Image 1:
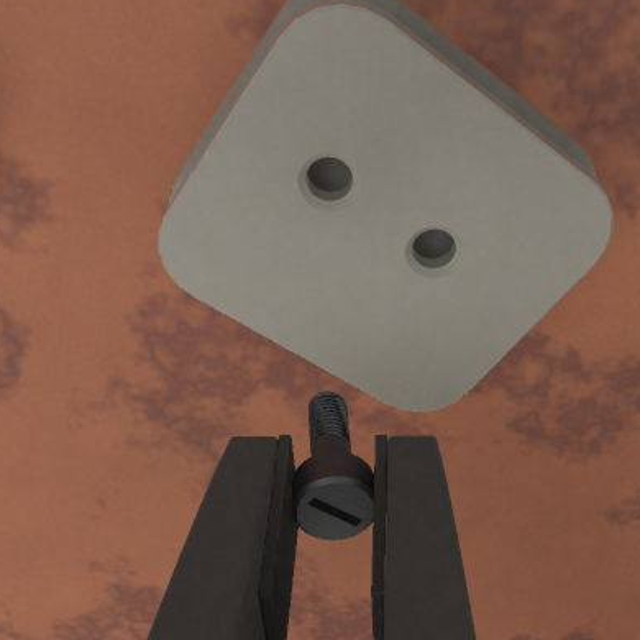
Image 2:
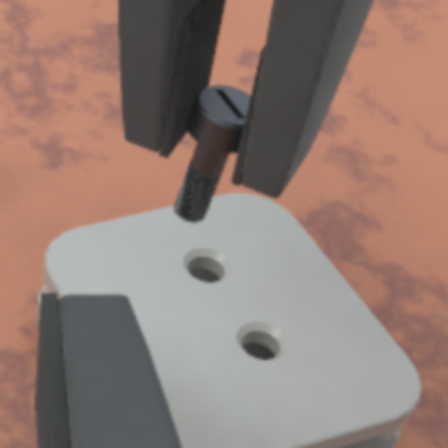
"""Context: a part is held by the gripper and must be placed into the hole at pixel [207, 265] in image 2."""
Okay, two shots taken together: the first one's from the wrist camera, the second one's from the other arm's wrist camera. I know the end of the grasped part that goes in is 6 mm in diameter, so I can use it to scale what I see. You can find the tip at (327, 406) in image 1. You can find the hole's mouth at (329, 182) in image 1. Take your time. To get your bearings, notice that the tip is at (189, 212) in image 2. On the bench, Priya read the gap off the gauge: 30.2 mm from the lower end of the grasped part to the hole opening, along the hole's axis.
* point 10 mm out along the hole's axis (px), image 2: (218, 229)
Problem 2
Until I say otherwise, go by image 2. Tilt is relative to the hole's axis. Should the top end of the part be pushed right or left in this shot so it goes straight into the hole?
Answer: Left.
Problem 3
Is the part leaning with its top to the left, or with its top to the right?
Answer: Top to the right
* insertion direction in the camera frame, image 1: [-0.05, -0.66, 0.75]
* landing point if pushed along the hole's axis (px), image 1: (330, 298)
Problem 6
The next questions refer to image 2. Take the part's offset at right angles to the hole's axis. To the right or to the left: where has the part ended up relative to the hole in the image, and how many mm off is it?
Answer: To the left, 6 mm
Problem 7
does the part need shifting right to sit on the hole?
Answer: yes
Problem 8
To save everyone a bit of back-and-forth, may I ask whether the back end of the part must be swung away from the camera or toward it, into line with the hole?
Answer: Toward
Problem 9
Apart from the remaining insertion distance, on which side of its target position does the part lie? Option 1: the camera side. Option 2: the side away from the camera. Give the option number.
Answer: 1
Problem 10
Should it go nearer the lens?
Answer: No
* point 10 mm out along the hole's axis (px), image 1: (328, 212)
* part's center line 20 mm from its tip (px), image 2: (223, 122)
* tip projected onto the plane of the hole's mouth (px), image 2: (158, 328)
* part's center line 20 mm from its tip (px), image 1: (334, 493)
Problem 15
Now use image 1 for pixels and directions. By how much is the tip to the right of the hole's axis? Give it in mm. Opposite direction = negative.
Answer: +1
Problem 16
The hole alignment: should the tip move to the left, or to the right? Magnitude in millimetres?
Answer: left, 1 mm
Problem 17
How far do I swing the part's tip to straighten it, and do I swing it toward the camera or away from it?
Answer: 3°, toward the camera
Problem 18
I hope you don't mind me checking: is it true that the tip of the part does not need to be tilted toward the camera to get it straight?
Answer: No
